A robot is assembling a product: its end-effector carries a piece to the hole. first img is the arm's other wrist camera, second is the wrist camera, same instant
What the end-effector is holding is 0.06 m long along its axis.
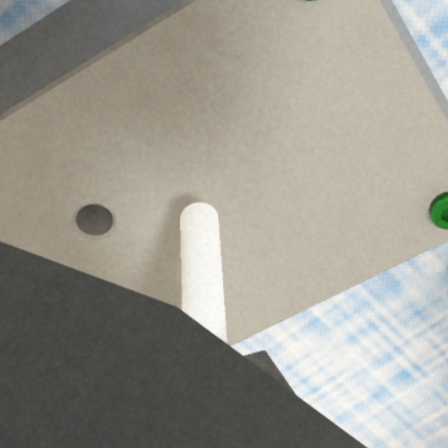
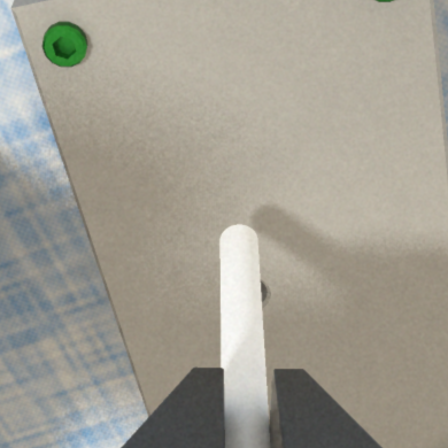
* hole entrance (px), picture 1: [94, 222]
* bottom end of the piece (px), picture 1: [199, 216]
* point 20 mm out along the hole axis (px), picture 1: [85, 308]
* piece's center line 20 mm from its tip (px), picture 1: [203, 311]
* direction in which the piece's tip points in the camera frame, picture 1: [0.00, -0.61, 0.80]
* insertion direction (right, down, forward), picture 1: [0.01, -0.60, 0.80]
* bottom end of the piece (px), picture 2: [238, 239]
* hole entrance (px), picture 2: [249, 294]
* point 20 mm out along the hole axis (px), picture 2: [252, 383]
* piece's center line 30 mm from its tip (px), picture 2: [244, 388]
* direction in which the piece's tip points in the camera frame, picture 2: [0.00, -0.60, 0.80]
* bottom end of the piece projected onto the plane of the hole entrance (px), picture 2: [237, 198]
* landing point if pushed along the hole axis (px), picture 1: [197, 176]
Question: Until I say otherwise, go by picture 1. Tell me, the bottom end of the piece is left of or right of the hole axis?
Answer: right
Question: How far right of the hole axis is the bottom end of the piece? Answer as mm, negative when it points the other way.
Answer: 14.3
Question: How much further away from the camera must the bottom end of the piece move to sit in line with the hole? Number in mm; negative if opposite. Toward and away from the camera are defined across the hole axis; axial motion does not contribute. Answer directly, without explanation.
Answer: 8.2
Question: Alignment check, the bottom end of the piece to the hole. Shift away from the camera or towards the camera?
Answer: away
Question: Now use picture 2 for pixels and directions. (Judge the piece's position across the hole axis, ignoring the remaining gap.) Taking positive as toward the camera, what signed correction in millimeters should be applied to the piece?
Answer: -16.4 mm
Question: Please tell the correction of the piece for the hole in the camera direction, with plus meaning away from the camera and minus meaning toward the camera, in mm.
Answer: +16.4 mm
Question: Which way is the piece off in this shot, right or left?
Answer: It's off to the left.
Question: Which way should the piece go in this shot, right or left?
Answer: It should go right.
